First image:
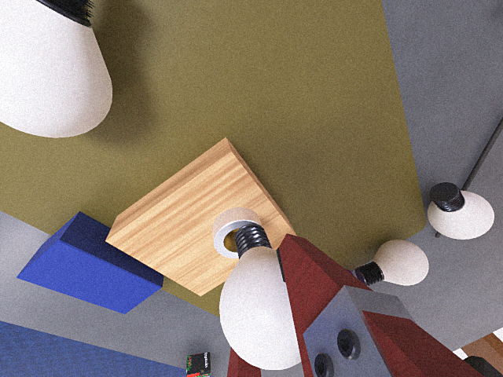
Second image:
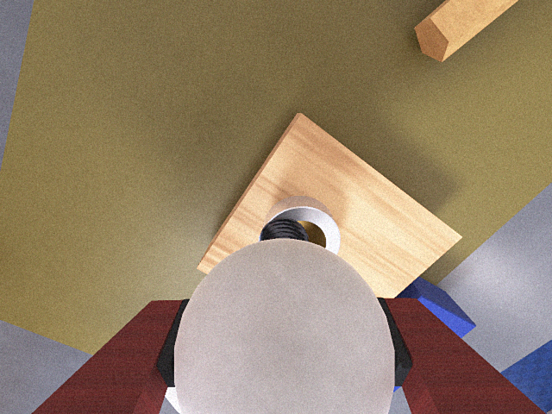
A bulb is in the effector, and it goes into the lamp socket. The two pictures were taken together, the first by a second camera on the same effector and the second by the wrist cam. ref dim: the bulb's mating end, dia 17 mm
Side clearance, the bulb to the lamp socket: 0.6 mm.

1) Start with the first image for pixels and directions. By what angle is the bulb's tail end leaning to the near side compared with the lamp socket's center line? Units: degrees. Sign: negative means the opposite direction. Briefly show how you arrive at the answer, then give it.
If it were straight, the bulb would be seen about 45° from end-on
It's seen about 44° from end-on
Its tail end leans 45 - 44 = 1° to the near side, so its leading end points to the far side
So: 1
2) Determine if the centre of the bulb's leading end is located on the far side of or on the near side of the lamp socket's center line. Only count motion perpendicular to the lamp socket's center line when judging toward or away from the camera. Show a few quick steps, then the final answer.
The first image: leading end at x=250, y=235, lamp socket at x=240, y=240
The second image: leading end at x=283, y=238, lamp socket at x=300, y=243
Let g be the gap along the axis, d the offset away from the first image's camera, and s the offset to the right in the first image
s ≈ 5.9 mm
In the first image it looks -1.5 mm out along the axis: 0.71 g + 0.7 d - 0.02 s = -1.5
In the second image it looks -5.5 mm across the axis (right is positive): 0.92 d - 0.39 s = -5.5
Solving: g = 1.5 mm, d = -3.5 mm
So: Near side
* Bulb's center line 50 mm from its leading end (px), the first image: x=279, y=333
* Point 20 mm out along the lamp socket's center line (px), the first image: x=247, y=270
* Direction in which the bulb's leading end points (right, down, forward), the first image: [-0.22, -0.52, 0.83]
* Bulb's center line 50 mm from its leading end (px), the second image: x=283, y=400
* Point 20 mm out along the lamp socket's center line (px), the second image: x=306, y=280
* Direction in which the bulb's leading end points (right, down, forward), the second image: [0.02, -0.40, 0.92]
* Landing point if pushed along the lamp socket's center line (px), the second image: x=283, y=236
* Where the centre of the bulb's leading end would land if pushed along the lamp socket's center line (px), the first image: x=249, y=233
